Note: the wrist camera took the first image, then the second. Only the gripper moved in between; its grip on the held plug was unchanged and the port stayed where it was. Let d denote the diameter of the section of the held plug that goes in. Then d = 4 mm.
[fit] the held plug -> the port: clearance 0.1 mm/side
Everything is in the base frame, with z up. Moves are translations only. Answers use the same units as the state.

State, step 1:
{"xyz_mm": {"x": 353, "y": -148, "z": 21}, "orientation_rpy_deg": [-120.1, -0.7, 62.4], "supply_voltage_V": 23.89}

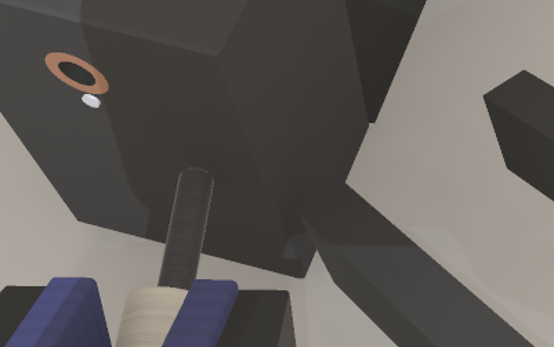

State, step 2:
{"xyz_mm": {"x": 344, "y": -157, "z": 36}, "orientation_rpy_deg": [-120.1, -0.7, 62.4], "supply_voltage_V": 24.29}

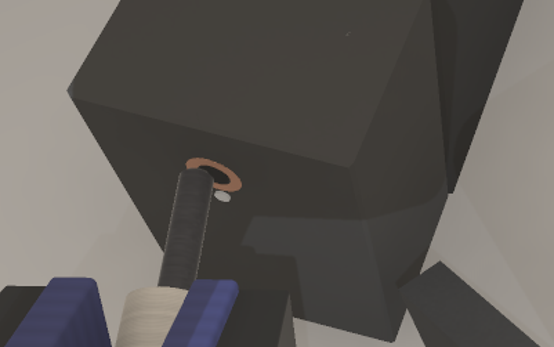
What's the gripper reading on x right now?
344

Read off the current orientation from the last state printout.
[-120.1, -0.7, 62.4]
